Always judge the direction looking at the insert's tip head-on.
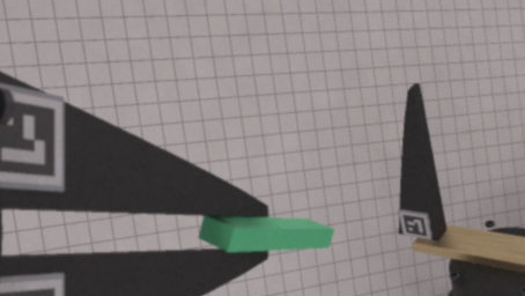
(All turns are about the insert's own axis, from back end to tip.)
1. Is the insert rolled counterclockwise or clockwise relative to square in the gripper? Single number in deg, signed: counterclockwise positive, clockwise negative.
19
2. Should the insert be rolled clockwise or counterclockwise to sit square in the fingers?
clockwise
